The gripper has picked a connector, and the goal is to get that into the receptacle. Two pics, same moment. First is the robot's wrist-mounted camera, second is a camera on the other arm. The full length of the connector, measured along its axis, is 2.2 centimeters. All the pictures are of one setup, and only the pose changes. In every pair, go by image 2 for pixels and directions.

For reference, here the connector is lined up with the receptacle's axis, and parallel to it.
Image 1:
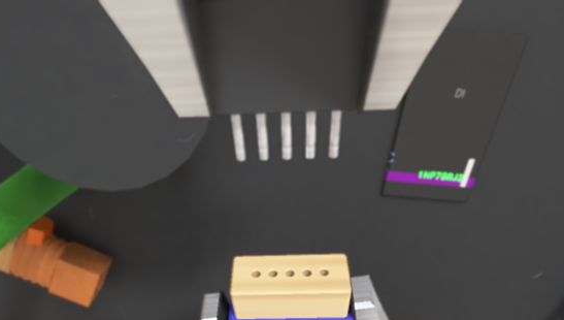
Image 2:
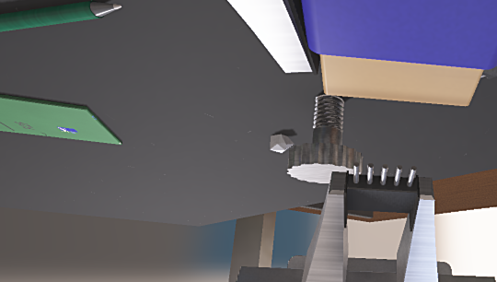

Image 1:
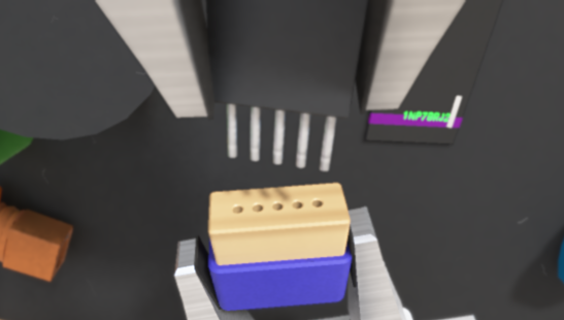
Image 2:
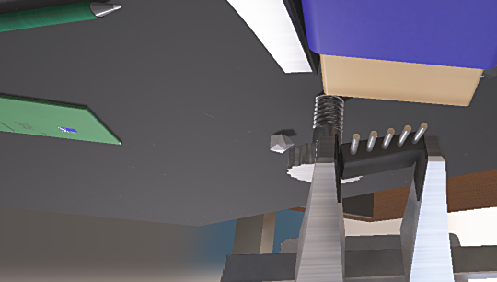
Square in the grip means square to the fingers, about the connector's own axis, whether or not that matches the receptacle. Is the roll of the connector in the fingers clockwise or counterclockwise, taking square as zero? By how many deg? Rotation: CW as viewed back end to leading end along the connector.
Clockwise, 12°
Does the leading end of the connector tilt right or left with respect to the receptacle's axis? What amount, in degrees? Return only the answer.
Right, 7°
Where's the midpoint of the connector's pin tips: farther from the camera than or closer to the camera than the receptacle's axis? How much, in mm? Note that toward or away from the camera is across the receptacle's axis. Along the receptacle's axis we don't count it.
Closer, 2.2 mm
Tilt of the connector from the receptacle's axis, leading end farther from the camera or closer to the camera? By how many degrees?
Closer, 13°
